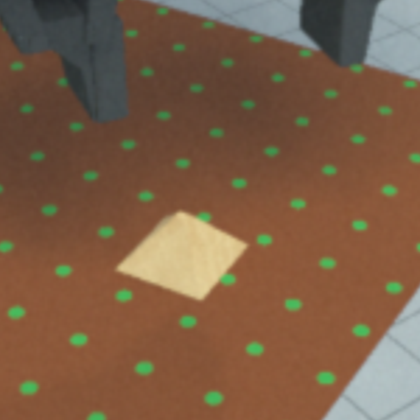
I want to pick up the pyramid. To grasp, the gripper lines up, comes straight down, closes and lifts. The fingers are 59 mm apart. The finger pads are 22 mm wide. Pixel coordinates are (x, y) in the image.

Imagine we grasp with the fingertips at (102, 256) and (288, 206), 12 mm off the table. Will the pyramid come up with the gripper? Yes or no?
No
